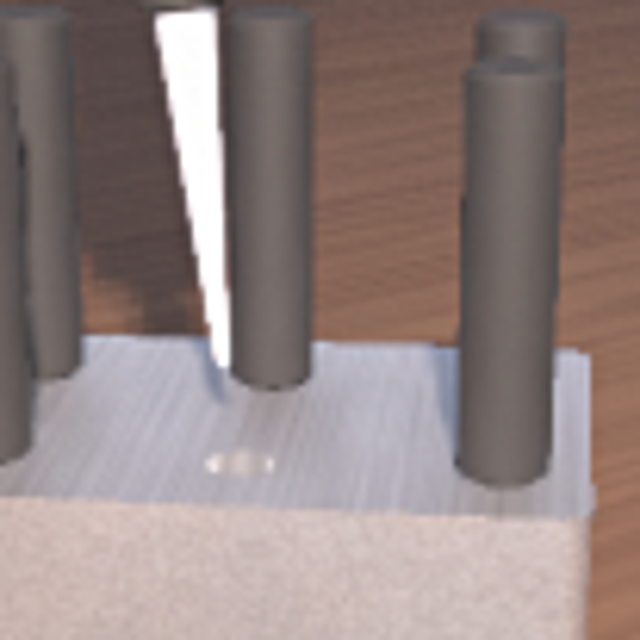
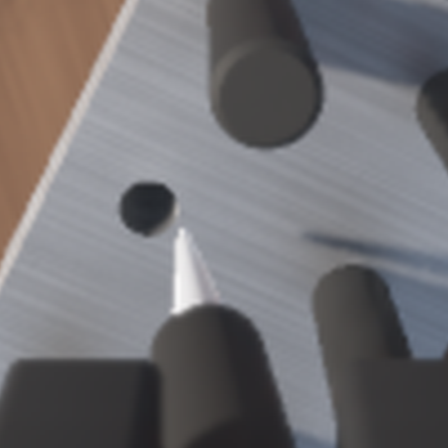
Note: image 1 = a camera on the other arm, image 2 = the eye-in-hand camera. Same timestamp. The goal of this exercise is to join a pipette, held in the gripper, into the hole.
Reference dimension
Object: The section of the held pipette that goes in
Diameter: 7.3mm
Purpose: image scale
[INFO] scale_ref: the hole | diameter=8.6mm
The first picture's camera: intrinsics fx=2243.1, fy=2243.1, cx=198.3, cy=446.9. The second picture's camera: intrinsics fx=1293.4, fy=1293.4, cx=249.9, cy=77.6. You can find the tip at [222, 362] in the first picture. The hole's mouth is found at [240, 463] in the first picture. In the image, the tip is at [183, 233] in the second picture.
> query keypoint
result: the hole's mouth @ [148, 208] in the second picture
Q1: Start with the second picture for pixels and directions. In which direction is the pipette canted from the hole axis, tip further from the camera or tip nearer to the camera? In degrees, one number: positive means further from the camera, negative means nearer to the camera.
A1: +4.5
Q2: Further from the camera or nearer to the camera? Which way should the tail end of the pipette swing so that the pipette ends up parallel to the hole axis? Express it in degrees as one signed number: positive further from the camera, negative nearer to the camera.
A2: +4.5
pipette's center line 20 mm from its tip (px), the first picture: [205, 206]
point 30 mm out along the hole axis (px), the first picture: [237, 232]
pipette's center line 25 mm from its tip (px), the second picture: [195, 293]
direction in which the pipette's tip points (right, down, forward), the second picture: [-0.10, -0.16, 0.98]
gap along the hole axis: 11.9 mm
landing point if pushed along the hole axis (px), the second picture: [184, 204]
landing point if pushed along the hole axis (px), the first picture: [223, 450]
